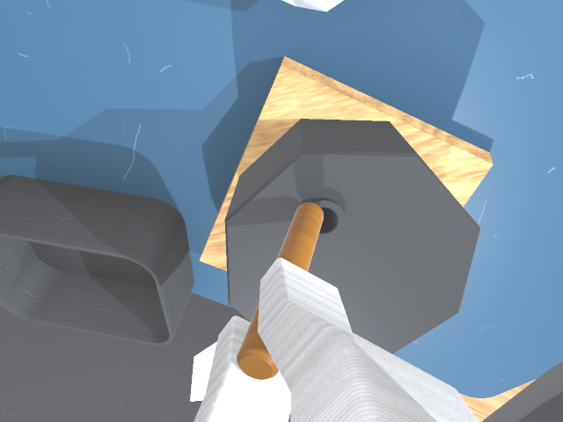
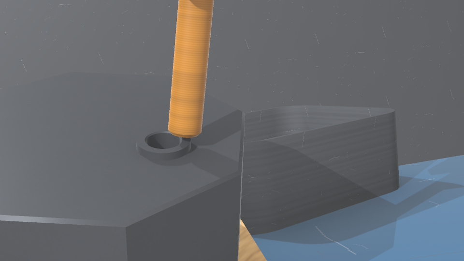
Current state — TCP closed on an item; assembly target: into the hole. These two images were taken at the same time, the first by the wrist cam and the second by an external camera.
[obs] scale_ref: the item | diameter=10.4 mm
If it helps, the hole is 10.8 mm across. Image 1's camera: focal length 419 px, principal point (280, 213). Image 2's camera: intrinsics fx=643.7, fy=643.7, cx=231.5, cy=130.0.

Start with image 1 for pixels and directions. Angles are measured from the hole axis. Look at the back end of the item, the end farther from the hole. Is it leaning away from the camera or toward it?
Away
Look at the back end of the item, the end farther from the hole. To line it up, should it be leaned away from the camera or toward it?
Toward it
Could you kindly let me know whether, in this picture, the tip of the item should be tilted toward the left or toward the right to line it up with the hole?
The tip should be tilted toward the left.
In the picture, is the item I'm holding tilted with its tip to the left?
No
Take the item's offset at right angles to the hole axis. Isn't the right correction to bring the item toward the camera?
No
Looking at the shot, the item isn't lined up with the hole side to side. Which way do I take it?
Right
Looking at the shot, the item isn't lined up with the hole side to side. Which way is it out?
Left
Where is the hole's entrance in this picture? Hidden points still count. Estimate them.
(322, 220)
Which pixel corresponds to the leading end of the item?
(310, 212)
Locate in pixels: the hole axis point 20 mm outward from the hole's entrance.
(326, 247)
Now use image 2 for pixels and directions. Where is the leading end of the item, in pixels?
(184, 134)
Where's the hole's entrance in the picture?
(163, 139)
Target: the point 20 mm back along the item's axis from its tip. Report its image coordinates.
(189, 70)
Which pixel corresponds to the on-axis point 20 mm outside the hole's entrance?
(162, 80)
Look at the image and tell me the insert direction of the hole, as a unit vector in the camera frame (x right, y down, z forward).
[-0.03, 0.89, 0.46]
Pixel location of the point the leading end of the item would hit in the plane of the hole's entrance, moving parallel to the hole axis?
(184, 139)
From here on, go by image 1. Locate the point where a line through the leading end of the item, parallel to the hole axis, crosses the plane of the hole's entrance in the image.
(310, 210)
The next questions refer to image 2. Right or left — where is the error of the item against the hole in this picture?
Right
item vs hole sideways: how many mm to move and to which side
6.5 mm, left
